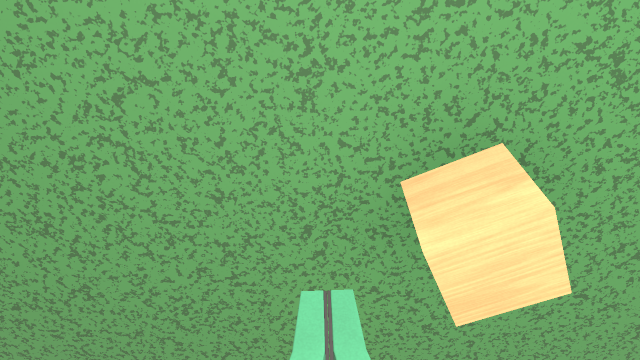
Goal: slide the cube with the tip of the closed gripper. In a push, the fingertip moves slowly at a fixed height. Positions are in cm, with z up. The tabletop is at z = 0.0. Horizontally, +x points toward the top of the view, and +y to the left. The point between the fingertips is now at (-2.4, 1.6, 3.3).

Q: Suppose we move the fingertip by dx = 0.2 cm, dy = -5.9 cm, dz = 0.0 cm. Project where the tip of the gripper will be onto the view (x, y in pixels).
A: (505, 295)

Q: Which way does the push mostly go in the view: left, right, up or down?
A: right

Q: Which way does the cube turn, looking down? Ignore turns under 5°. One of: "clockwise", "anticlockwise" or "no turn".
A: anticlockwise

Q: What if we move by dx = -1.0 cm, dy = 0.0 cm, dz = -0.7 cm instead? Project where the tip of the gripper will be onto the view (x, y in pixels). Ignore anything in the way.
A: (326, 303)

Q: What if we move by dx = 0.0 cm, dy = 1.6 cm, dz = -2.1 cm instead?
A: (283, 256)

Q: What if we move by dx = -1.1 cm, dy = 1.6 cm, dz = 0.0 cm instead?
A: (280, 323)
